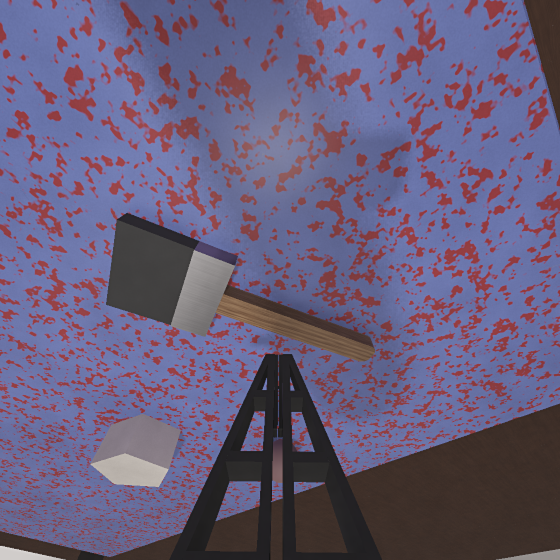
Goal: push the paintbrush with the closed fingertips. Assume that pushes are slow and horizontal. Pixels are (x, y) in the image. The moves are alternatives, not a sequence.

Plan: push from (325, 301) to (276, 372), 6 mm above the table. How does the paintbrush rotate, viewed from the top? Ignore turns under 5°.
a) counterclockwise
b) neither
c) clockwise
c

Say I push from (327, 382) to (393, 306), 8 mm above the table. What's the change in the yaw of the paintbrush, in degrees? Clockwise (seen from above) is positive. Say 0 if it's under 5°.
-22

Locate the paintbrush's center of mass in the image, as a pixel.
(219, 298)

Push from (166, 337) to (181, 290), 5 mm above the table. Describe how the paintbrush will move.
It slides, and turns clockwise by about 15° (seen from above).

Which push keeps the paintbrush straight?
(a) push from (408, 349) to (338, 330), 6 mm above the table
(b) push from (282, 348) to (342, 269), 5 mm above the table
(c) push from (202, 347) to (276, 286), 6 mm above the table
(a)

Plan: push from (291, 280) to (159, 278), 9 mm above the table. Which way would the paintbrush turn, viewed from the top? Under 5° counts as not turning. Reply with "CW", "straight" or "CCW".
CCW

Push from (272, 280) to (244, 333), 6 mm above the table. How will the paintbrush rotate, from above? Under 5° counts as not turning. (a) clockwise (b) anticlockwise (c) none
a

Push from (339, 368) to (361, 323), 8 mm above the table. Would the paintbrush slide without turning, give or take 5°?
No.

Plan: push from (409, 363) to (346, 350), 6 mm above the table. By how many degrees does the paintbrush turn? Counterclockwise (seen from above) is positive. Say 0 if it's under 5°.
0

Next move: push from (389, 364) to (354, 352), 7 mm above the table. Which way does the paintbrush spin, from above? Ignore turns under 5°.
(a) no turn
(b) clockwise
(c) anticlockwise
a

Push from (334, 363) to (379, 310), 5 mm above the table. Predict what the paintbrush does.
It slides, and turns counterclockwise by about 20° (seen from above).
